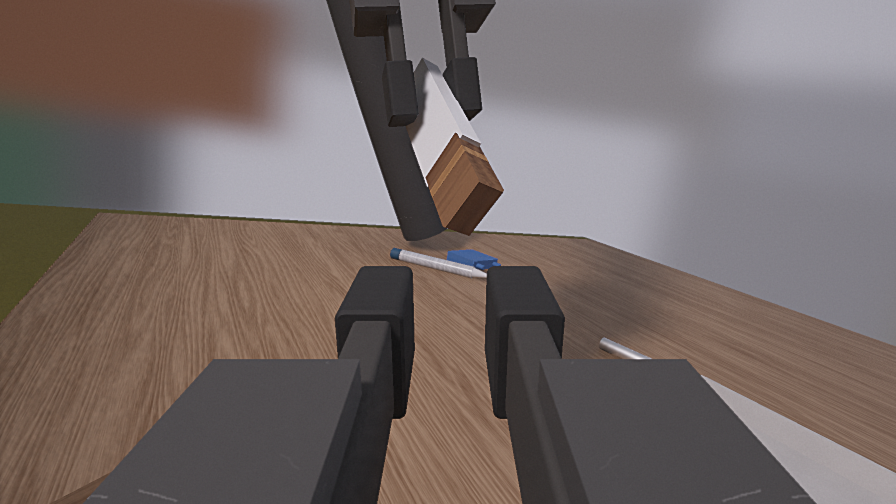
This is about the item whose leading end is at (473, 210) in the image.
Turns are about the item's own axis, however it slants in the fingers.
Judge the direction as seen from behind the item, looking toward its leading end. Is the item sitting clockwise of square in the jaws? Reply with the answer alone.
no
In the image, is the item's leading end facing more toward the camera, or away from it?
toward
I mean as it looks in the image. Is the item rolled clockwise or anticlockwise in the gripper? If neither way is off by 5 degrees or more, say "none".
clockwise
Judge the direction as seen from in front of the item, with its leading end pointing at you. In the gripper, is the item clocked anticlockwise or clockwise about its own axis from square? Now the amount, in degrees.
clockwise, 31 degrees
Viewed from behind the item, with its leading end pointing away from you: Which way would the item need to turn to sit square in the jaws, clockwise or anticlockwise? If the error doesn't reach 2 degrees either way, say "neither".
clockwise
